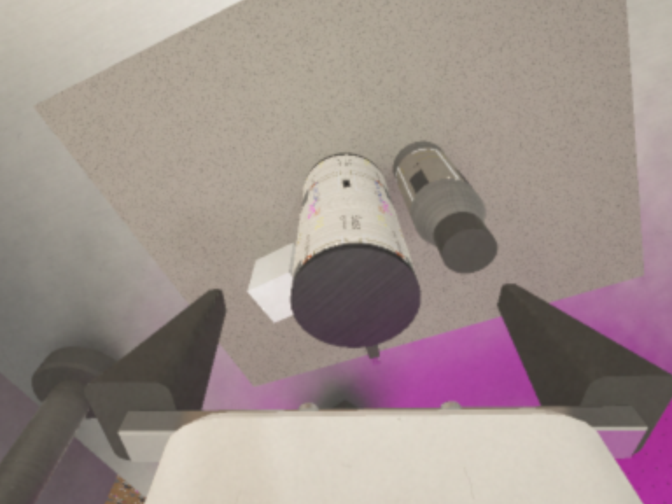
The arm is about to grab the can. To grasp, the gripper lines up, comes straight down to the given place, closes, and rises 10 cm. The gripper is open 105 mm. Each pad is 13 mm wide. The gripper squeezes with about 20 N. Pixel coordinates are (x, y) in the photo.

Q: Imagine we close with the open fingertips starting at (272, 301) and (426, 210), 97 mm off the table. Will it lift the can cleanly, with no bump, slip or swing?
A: Yes
